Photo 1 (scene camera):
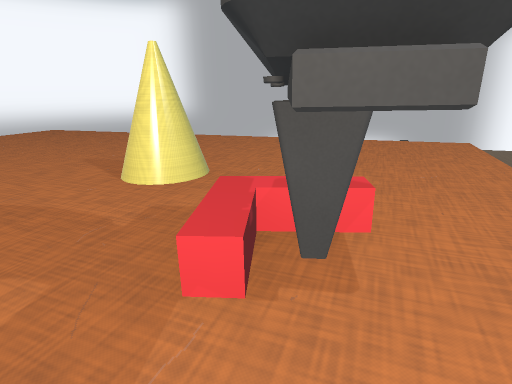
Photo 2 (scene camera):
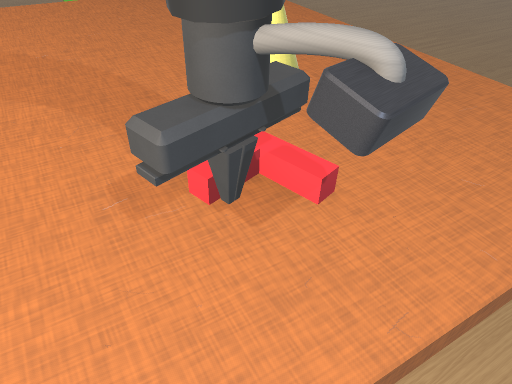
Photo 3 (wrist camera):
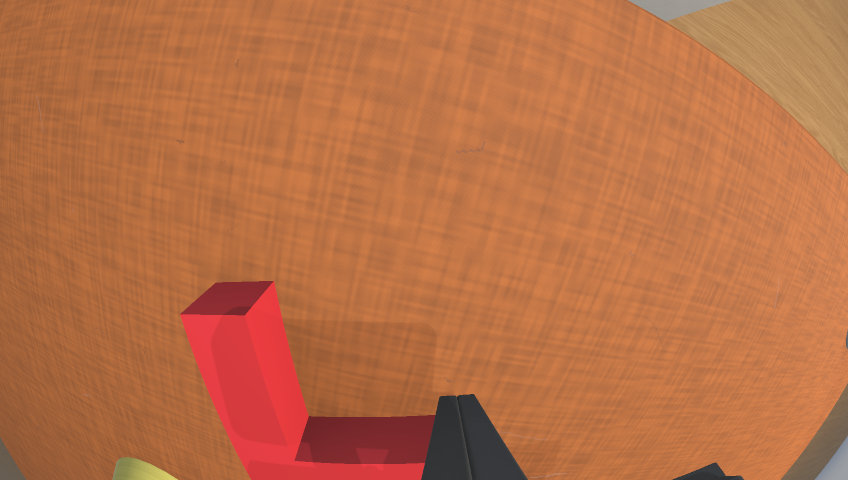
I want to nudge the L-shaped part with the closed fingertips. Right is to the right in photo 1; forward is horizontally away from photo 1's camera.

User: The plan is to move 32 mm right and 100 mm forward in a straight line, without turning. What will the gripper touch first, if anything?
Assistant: The L-shaped part
